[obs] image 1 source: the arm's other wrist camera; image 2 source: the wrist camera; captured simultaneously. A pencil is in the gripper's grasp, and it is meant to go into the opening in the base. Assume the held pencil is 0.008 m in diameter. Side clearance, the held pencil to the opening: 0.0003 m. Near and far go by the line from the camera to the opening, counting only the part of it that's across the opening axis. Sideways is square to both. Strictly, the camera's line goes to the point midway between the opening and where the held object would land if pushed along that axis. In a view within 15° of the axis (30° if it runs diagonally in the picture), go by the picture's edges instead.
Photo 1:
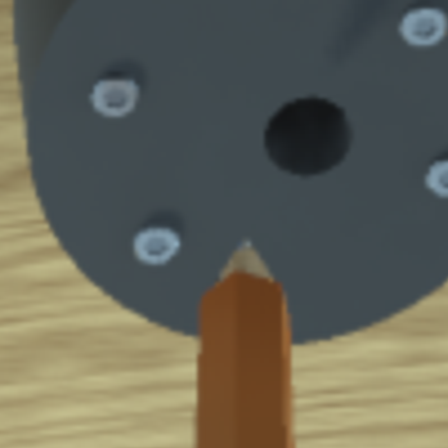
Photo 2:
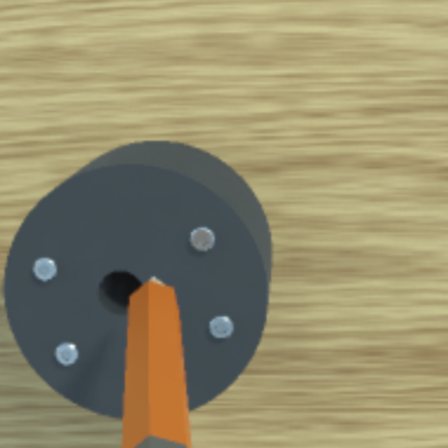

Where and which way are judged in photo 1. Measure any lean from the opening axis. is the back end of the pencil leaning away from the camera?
no

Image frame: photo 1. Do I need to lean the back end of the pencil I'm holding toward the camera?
No.

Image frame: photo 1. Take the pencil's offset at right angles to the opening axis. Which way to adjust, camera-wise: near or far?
Near.

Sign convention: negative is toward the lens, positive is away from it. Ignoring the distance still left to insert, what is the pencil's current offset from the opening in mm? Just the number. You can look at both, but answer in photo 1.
3

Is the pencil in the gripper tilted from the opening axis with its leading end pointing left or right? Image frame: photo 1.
Right
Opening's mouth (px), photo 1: (308, 136)
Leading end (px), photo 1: (245, 244)
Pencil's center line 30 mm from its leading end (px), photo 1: (245, 404)
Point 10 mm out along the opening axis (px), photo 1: (326, 179)
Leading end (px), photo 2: (153, 280)
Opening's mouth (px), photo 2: (121, 293)
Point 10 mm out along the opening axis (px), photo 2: (111, 308)
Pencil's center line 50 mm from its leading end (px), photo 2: (156, 396)
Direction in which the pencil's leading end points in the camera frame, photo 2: [-0.07, -0.37, 0.93]
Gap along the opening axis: 11 mm
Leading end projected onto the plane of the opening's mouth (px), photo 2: (162, 264)
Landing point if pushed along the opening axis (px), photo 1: (228, 192)
